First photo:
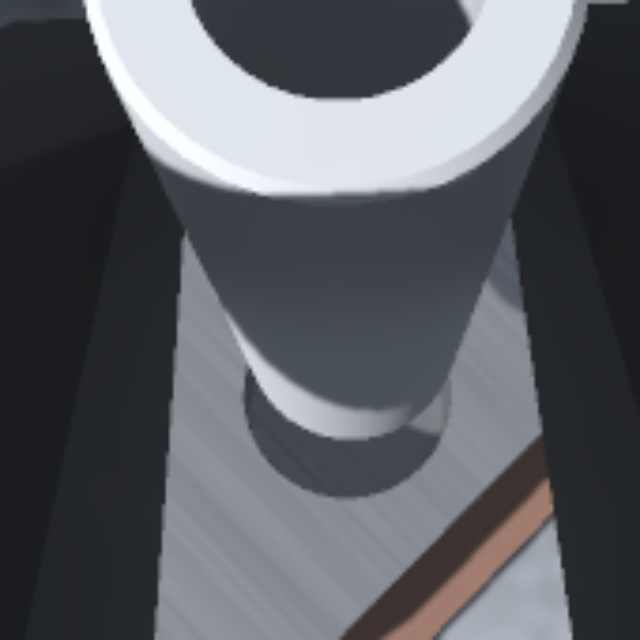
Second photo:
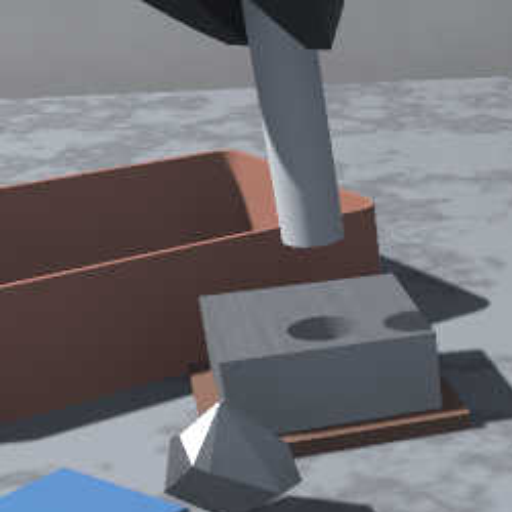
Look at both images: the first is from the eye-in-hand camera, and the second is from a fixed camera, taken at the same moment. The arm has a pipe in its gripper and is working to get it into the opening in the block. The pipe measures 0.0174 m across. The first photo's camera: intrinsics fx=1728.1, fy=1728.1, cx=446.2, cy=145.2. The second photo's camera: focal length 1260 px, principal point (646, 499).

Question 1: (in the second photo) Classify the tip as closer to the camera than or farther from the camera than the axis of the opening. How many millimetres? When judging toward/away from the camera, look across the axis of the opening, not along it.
0.6 mm farther

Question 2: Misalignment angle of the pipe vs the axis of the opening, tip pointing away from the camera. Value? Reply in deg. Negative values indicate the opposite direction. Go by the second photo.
+1.0

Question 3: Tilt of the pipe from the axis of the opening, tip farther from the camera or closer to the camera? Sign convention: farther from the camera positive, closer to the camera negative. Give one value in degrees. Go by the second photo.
+1.0

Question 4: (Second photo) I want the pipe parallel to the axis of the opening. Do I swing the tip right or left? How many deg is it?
1.8° left
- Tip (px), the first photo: (352, 332)
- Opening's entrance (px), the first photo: (347, 392)
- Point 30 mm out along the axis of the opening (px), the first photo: (350, 337)
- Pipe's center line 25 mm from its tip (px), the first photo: (350, 278)
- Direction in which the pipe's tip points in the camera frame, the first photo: [-0.05, 0.25, 0.97]
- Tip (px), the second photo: (313, 237)
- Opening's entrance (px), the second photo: (322, 328)
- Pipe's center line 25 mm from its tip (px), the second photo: (299, 149)
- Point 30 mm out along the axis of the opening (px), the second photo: (309, 228)
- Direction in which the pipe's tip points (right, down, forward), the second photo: [0.02, 0.86, 0.50]
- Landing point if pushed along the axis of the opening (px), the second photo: (324, 327)
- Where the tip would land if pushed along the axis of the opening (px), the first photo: (350, 383)
